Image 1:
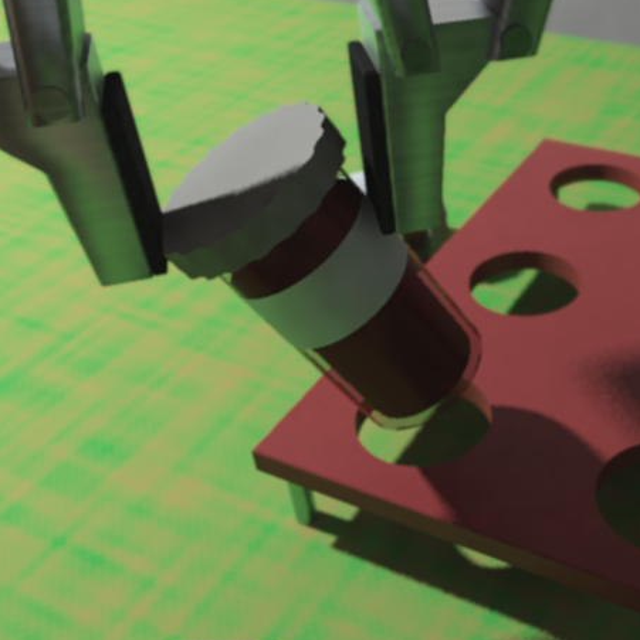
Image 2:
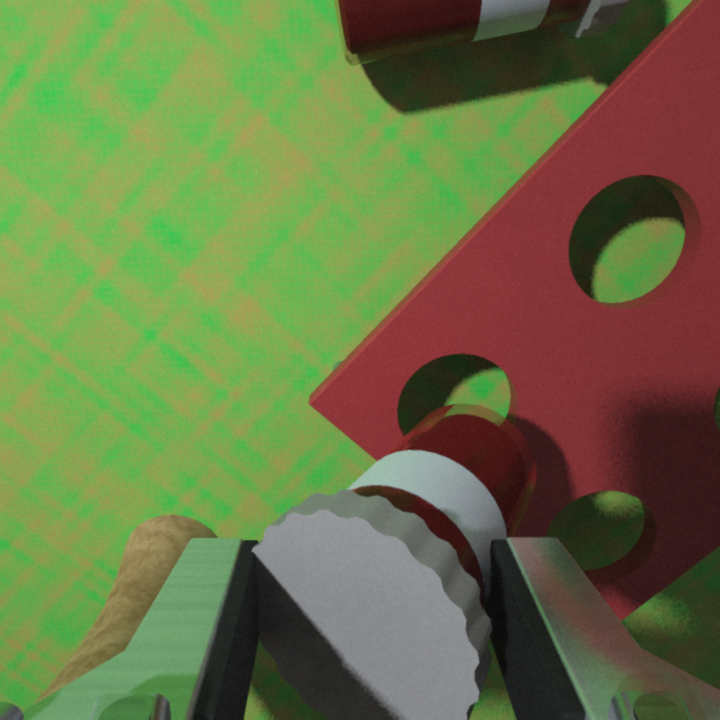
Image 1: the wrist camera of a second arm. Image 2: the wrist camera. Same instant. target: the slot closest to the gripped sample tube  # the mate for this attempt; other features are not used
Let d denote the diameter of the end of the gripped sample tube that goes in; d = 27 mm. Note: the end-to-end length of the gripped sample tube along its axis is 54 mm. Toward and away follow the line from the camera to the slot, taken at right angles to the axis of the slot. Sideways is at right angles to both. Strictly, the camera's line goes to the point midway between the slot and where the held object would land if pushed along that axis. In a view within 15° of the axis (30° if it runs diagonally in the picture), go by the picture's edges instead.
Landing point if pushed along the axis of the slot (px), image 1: [430, 431]
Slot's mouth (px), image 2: [457, 410]
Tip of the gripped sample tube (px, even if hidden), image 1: [424, 374]
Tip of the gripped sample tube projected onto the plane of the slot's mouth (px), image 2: [457, 429]
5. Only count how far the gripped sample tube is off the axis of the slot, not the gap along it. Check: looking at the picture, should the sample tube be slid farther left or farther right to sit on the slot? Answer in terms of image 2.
Farther right
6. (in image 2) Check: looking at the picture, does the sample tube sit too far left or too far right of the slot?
Too far left
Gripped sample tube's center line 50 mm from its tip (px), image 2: [364, 611]
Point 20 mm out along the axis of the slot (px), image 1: [416, 342]
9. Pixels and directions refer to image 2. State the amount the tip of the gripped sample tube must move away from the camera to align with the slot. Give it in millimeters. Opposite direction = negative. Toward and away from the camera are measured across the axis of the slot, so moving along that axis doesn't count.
-4.5
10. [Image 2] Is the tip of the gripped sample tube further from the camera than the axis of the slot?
Yes
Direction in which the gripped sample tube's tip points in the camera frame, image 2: [0.48, -0.22, 0.85]
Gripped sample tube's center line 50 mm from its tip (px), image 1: [254, 193]
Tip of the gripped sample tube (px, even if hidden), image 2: [471, 462]
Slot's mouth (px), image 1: [423, 416]
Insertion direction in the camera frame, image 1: [0.02, 0.78, 0.62]
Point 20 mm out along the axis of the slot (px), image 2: [476, 451]
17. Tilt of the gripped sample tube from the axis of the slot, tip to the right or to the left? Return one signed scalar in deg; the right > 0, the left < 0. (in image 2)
25
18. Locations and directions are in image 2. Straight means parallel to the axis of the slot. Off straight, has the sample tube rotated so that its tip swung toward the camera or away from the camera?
Away from the camera
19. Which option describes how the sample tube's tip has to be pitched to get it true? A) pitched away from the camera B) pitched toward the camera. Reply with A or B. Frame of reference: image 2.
B
